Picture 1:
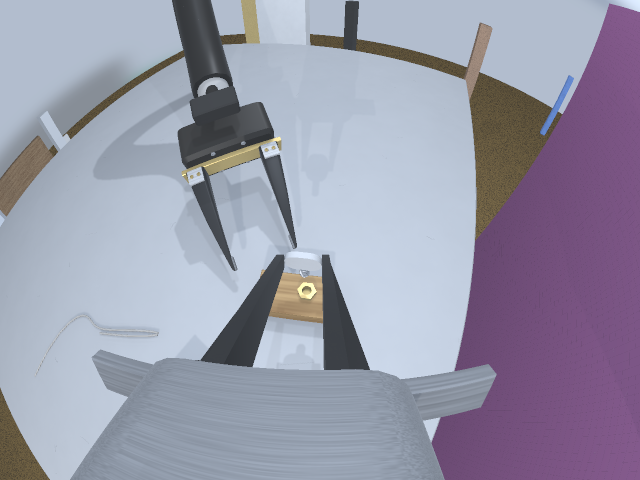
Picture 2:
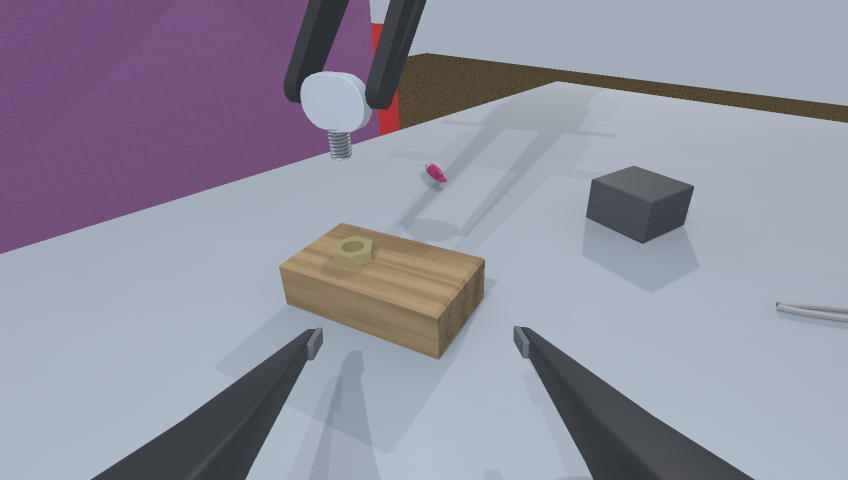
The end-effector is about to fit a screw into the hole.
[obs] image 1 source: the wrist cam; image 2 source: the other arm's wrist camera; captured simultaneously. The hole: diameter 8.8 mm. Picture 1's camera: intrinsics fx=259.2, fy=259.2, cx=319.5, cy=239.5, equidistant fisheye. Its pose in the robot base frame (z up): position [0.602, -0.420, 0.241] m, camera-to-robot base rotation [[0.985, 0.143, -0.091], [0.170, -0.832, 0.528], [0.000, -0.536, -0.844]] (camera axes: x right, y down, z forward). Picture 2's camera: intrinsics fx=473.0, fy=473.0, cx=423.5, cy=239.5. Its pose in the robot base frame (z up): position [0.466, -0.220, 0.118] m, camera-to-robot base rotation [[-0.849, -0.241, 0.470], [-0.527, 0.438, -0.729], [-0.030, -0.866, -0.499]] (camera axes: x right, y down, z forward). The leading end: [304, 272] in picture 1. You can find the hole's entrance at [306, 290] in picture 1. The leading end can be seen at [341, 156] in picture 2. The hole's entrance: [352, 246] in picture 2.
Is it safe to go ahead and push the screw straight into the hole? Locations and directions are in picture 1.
Yes. It's lined up and straight, so slide it straight in.
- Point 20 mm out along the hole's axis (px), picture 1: [305, 281]
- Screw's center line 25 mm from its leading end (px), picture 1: [302, 257]
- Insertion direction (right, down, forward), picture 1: [0.00, 0.54, 0.84]
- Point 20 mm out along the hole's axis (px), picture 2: [347, 200]
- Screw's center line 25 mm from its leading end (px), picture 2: [333, 83]
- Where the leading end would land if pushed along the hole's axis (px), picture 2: [352, 246]
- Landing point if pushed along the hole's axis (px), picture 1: [306, 290]
